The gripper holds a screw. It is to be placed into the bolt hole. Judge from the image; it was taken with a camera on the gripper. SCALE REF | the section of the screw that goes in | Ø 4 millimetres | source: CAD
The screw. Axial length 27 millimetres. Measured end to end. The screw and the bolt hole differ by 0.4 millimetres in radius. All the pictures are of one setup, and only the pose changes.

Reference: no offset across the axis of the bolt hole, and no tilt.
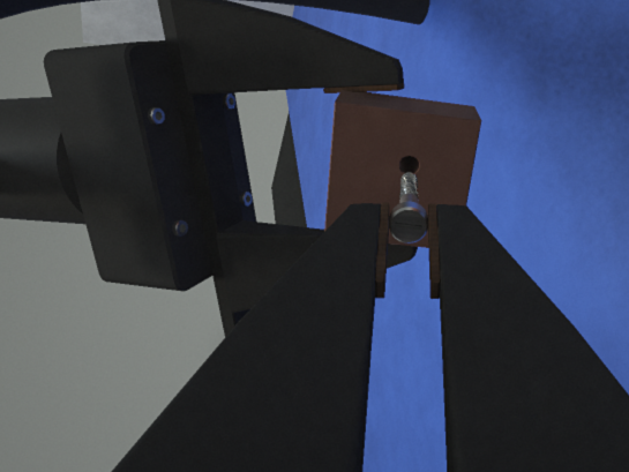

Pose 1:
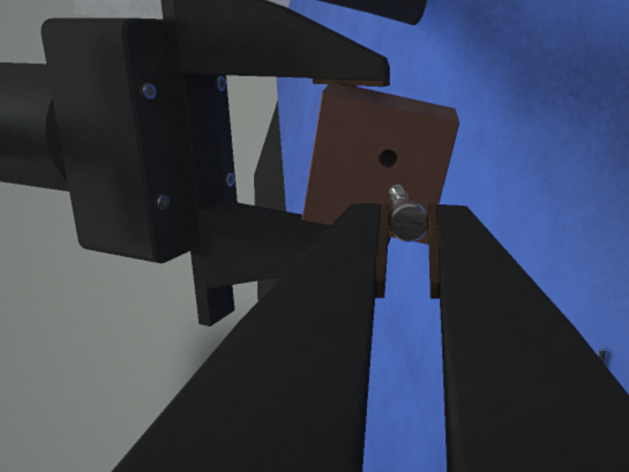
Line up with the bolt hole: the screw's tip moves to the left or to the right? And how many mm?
3 mm left

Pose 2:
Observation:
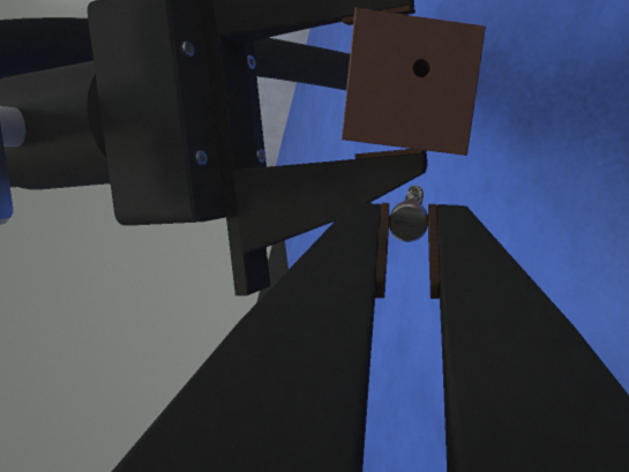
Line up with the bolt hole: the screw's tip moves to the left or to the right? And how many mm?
3 mm right

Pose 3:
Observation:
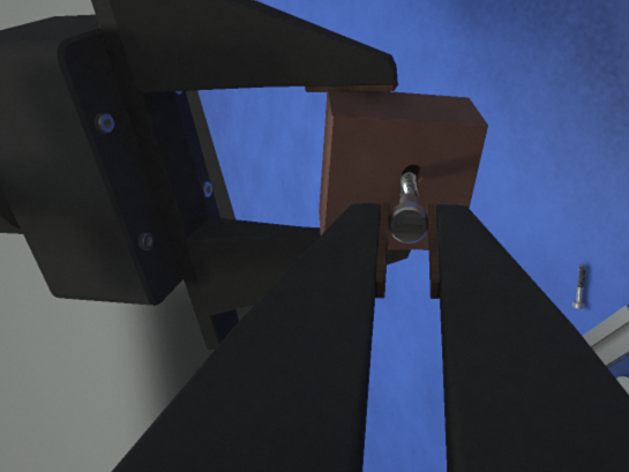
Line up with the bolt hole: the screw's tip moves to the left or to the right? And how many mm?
1 mm right

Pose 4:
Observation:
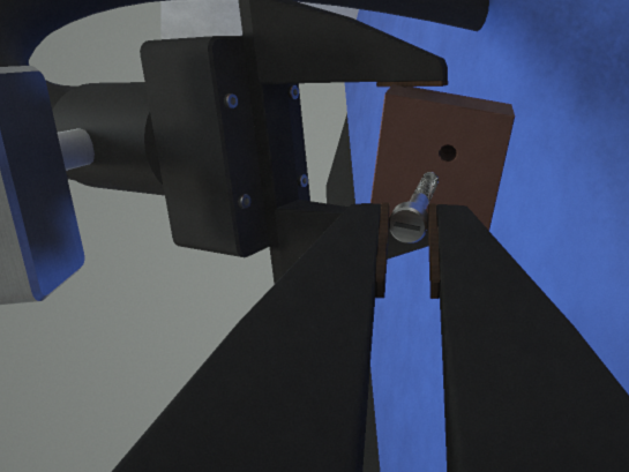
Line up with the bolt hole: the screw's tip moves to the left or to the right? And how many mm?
3 mm right

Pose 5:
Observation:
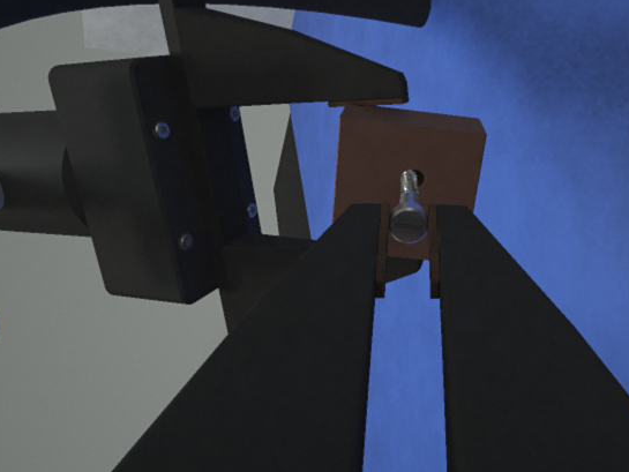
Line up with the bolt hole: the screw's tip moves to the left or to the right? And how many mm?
1 mm right
